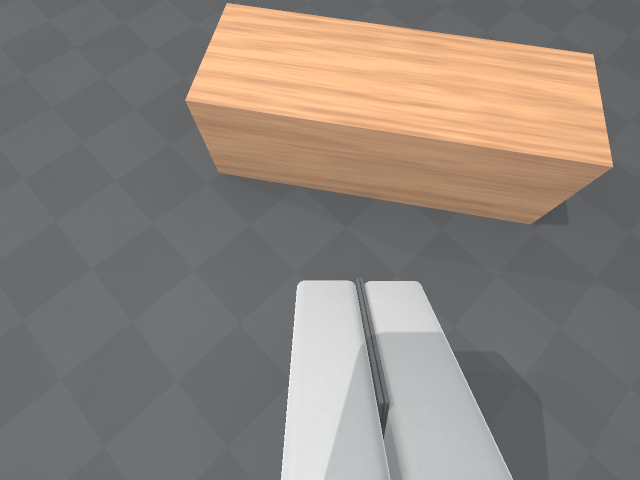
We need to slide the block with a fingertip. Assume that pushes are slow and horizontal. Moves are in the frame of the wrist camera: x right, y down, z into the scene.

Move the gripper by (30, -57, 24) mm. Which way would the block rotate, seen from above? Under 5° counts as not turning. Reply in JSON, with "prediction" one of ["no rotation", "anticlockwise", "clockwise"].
{"prediction": "anticlockwise"}

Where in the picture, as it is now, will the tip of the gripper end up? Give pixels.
(449, 100)

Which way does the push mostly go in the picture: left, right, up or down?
up

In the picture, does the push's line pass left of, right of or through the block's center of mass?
Right of it

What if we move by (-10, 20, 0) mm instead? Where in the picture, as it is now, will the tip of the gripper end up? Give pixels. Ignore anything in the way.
(312, 391)

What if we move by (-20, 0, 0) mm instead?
(268, 305)

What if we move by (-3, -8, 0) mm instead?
(343, 270)

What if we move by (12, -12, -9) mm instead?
(420, 255)
